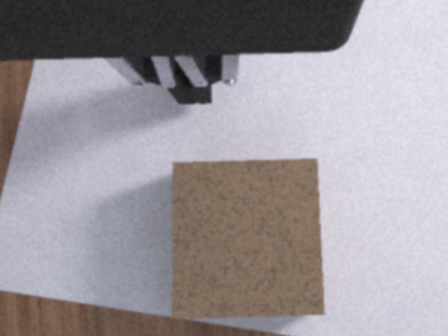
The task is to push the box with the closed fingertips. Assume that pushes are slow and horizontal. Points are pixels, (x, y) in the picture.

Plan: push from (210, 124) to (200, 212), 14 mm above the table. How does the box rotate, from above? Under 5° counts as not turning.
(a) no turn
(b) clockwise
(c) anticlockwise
c
